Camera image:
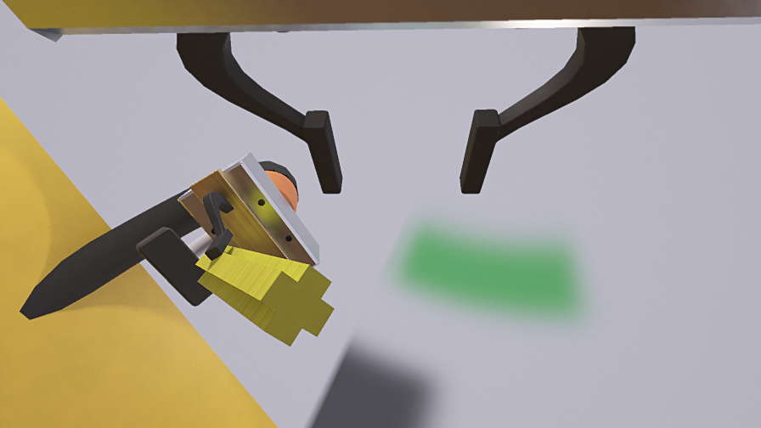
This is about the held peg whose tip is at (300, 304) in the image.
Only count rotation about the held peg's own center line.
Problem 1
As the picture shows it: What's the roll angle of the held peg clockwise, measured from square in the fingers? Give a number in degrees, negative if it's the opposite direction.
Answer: -14
